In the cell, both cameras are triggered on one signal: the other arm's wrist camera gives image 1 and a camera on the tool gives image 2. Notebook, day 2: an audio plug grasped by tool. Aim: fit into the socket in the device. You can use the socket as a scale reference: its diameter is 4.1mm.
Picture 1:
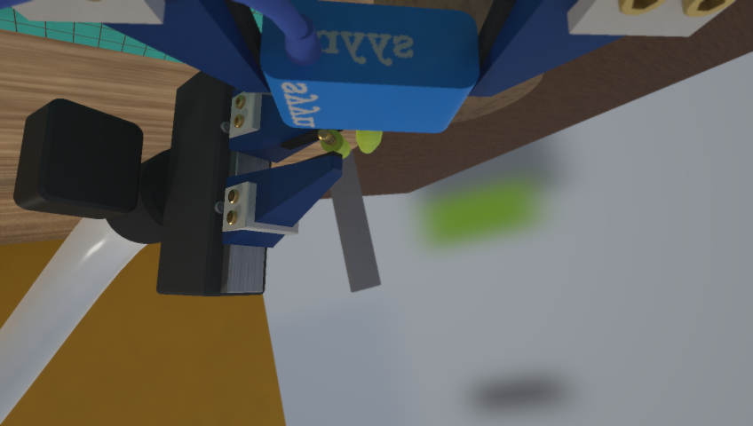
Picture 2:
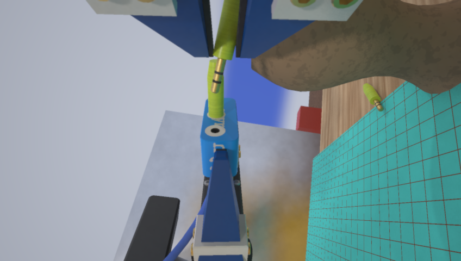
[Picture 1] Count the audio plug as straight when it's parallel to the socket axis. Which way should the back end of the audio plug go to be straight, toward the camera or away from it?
Toward the camera, by 12°.
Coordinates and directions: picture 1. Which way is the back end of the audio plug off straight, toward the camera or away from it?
Away from the camera, by 12°.
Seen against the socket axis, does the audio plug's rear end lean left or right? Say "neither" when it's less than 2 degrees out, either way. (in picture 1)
right
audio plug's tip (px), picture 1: [323, 133]
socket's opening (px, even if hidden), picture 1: [313, 104]
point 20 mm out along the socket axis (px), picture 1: [319, 136]
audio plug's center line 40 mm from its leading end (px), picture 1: [343, 150]
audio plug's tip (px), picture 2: [214, 92]
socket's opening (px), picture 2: [215, 130]
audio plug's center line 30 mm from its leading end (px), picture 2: [233, 10]
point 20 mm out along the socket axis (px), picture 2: [214, 88]
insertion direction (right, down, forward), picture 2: [-0.03, 0.82, 0.57]
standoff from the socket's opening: 17.9 mm
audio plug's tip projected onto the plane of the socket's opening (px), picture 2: [215, 129]
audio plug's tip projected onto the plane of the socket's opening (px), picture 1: [318, 104]
